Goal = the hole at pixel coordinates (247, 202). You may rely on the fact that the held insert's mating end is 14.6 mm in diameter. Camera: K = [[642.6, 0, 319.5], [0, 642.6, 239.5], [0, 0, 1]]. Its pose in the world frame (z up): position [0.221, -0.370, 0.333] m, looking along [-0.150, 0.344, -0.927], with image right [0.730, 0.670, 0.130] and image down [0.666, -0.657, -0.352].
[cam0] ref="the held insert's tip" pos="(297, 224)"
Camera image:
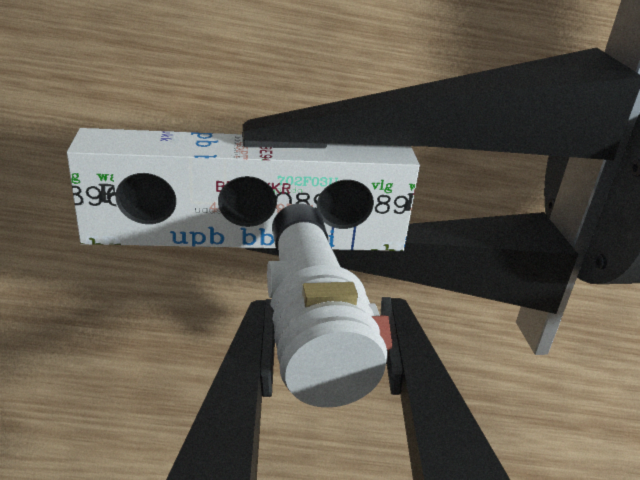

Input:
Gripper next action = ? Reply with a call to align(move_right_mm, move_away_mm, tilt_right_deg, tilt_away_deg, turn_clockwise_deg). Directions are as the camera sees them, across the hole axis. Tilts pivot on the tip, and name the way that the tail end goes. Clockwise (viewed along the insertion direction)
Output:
align(-13.9, -3.0, -5, 1, 0)
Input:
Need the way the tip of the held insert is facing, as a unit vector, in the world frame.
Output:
[-0.60, 0.52, -0.60]
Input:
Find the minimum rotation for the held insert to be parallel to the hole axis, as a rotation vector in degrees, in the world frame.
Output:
[3, -1, -4]
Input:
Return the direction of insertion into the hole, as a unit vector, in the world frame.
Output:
[-0.56, 0.59, -0.58]
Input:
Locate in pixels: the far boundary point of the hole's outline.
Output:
(248, 224)
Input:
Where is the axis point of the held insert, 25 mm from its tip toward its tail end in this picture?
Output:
(310, 276)
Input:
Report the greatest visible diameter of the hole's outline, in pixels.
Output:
53
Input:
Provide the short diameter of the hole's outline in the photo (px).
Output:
45
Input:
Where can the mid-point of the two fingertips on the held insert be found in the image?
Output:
(328, 308)
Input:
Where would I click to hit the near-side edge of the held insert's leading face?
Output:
(296, 203)
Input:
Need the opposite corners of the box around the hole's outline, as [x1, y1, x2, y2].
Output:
[221, 178, 273, 224]
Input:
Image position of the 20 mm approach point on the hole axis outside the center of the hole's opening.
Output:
(246, 240)
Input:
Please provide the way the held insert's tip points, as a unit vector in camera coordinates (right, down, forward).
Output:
[-0.16, -0.53, 0.83]
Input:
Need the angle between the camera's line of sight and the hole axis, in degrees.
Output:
30
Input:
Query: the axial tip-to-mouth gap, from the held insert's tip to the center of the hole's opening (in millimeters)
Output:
8.6
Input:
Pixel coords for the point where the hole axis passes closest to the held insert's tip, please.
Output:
(247, 217)
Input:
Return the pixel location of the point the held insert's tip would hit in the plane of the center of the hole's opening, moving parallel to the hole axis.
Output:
(295, 209)
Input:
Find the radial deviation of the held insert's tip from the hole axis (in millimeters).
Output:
14.2
